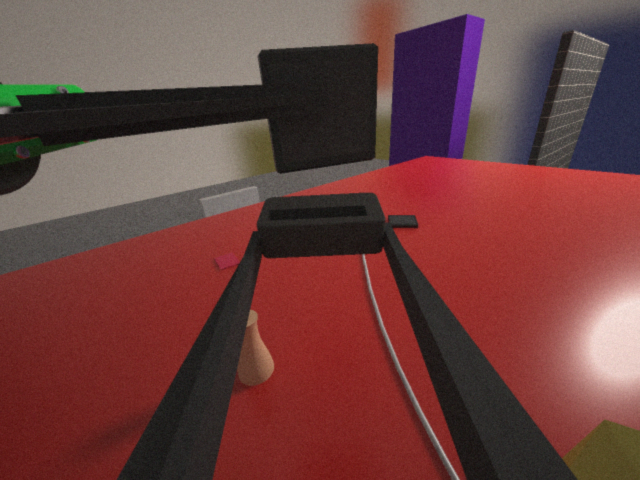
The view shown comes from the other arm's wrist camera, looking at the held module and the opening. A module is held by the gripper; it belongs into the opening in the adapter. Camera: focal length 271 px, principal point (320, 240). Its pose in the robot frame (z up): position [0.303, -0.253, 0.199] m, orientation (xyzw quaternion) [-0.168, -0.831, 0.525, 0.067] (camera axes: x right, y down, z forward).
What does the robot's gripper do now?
Tilt the module's rear end 5° toward the viewer, pivoting on its leading end. Twist it 16° clockwise, as seen from its rear end. Move the module 6 mm to the left. Then guide it straight in.
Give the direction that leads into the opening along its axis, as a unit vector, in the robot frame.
[-0.05, -0.14, -0.99]
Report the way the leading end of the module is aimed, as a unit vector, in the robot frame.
[-0.03, -0.06, -1.00]
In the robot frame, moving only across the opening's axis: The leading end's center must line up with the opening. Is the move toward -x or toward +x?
+x
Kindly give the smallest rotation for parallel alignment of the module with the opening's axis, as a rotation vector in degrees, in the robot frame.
[-5, 1, 0]
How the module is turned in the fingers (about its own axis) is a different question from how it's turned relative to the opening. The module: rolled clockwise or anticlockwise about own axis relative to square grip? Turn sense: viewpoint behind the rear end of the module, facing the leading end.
anticlockwise
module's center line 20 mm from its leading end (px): (323, 121)
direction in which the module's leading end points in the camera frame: [0.07, 0.86, 0.50]
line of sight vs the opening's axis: 61°
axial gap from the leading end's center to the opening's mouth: 26 mm
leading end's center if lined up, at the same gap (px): (313, 166)
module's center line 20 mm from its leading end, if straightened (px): (324, 121)
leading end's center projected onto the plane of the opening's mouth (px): (328, 212)
